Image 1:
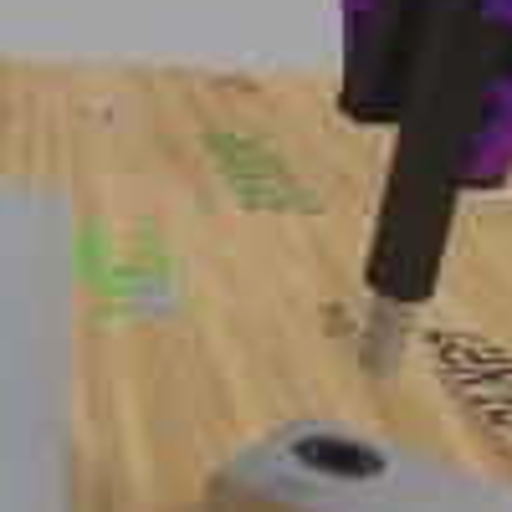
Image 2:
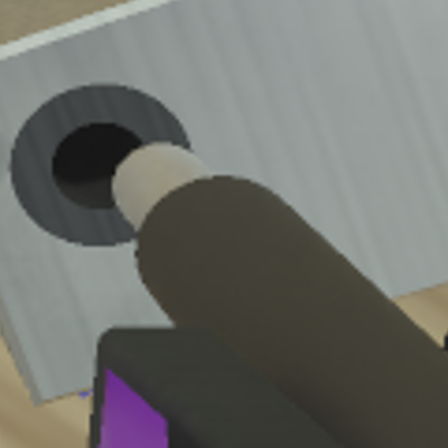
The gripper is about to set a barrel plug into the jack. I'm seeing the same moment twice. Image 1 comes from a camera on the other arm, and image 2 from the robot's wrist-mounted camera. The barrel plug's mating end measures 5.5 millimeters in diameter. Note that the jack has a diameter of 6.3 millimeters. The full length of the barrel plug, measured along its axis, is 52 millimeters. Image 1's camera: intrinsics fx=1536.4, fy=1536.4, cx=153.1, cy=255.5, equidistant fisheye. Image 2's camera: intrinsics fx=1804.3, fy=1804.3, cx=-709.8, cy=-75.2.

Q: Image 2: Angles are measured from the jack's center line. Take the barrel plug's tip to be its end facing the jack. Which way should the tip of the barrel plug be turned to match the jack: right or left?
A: Right
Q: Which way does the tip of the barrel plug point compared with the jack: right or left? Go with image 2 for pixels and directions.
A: Left
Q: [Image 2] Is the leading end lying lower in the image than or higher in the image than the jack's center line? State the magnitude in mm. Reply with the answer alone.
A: higher, 3 mm
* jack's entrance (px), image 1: [338, 456]
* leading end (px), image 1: [377, 369]
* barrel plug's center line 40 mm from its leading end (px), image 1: [454, 53]
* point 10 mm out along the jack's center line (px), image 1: [355, 383]
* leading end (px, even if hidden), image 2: [155, 181]
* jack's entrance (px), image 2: [100, 166]
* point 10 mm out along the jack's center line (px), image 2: [140, 219]
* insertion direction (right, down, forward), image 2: [0.18, -0.21, 0.96]
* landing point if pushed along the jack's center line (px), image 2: [107, 122]
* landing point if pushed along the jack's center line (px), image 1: [357, 453]
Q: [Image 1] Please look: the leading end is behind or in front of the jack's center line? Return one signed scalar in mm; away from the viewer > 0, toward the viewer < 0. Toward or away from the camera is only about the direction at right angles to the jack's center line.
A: 2
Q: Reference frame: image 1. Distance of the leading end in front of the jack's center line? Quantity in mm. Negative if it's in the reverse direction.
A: -2
